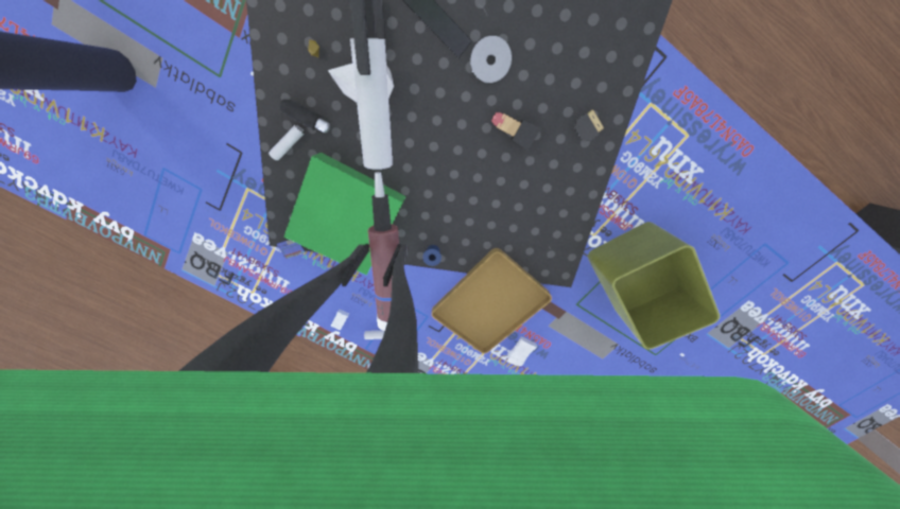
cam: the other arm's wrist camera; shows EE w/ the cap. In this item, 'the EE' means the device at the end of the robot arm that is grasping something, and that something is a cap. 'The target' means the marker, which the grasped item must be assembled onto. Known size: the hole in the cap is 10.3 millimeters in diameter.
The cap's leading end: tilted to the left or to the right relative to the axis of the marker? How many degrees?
0 deg

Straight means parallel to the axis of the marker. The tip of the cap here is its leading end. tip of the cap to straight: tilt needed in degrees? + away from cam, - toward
-5°

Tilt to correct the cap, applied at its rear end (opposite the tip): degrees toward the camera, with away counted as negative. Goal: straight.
-5°

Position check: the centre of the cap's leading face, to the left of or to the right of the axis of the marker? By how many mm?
Right, 0.5 mm
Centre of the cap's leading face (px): (378, 165)
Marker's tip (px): (377, 172)
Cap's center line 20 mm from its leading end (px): (374, 118)
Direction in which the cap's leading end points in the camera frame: [-0.02, 0.85, 0.52]
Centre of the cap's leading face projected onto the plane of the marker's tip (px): (378, 171)
